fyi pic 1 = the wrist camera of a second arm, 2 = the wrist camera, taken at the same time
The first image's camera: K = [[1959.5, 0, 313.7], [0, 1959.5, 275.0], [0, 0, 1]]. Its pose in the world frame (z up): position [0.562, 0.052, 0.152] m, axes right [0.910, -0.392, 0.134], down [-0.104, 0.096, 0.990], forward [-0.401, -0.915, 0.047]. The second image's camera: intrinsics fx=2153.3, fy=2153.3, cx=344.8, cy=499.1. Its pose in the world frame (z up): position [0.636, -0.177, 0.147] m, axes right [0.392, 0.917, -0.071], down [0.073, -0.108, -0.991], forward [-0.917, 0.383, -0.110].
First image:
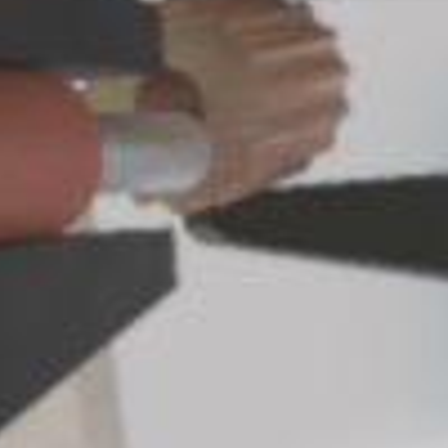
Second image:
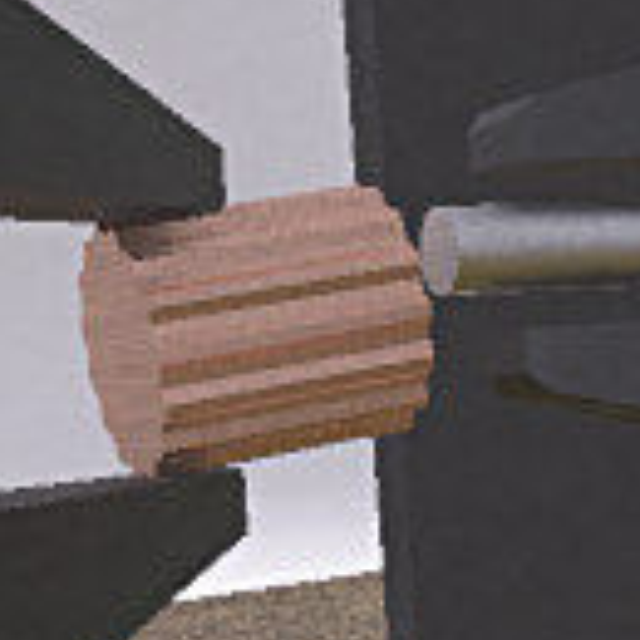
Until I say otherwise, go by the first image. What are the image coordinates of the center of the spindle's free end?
(176, 151)

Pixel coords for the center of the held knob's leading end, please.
(168, 107)

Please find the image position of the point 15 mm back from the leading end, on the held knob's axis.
(235, 91)

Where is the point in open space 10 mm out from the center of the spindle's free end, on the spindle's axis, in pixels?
(225, 149)

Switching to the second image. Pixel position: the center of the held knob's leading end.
(378, 308)

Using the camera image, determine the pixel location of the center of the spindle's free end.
(438, 251)

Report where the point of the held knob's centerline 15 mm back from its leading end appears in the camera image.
(200, 340)

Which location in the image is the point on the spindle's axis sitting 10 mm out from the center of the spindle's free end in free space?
(321, 256)

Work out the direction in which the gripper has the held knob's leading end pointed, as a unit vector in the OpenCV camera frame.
[0.91, -0.19, 0.36]

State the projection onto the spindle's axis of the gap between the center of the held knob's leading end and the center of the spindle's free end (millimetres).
4.3

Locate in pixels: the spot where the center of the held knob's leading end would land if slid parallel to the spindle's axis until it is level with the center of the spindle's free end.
(427, 306)

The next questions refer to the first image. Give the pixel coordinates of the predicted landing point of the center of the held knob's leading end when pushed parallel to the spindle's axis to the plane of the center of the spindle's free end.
(146, 107)

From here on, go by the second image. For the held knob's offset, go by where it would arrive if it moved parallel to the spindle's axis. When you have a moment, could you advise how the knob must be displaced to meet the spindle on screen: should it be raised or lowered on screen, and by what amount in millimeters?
Raised, 4.3 mm

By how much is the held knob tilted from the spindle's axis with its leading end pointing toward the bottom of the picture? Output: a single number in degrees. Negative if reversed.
-7

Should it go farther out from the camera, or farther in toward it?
Farther in toward the camera, 2.4 mm.

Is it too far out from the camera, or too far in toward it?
Too far out from the camera, 2.4 mm.
